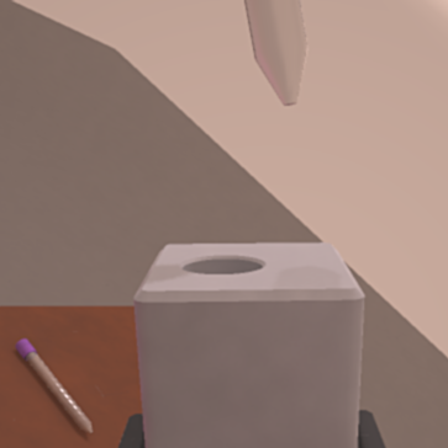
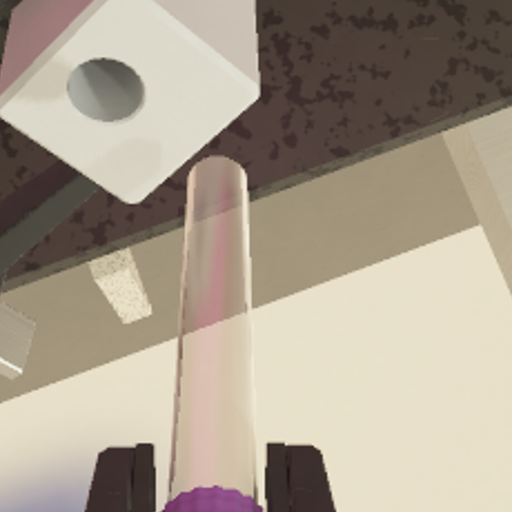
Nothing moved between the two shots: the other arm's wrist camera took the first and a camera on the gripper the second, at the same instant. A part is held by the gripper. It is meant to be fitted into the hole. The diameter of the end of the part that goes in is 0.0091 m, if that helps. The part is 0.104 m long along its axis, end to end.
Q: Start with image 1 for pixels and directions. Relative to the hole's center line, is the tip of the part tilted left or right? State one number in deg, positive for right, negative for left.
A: 10.4

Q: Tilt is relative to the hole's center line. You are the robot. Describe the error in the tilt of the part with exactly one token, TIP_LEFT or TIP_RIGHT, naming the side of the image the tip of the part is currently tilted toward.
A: TIP_RIGHT

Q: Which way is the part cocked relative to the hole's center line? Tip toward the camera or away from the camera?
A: Toward

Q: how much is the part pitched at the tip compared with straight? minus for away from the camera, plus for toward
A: +9.8°

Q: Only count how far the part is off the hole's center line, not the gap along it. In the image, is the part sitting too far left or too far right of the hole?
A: Right

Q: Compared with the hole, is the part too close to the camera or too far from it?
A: Too far

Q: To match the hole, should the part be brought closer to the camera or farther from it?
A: Closer
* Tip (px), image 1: (290, 104)
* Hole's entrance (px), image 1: (222, 264)
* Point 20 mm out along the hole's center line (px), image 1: (218, 133)
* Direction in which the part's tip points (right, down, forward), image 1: [0.19, 0.96, 0.20]
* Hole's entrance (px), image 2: (105, 92)
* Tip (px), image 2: (217, 162)
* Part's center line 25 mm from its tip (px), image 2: (216, 233)
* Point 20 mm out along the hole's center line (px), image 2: (98, 163)
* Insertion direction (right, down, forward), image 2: [-0.05, -0.73, 0.69]
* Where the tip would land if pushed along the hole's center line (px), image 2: (216, 76)
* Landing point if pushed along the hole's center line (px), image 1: (289, 244)

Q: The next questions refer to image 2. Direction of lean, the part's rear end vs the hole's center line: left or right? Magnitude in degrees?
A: 1.8° left

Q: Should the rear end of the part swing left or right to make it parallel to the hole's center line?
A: Right

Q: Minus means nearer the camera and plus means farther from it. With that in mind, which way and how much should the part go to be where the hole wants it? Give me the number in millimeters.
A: +4.7 mm

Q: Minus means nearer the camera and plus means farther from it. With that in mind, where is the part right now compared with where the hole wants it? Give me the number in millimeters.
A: -4.7 mm
